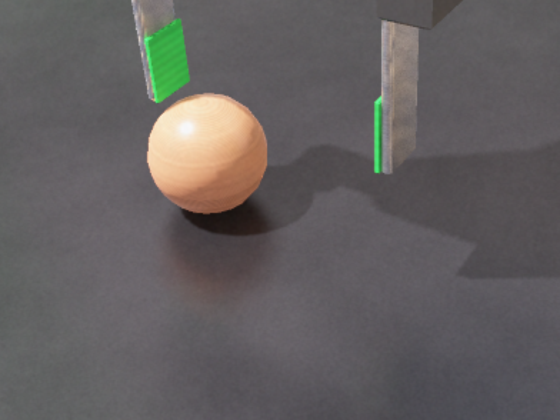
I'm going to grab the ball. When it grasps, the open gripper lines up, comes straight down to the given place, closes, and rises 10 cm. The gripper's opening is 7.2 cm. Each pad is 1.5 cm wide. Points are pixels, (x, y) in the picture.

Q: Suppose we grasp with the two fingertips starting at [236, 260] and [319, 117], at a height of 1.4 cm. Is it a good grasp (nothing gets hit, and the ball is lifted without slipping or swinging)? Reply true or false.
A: false
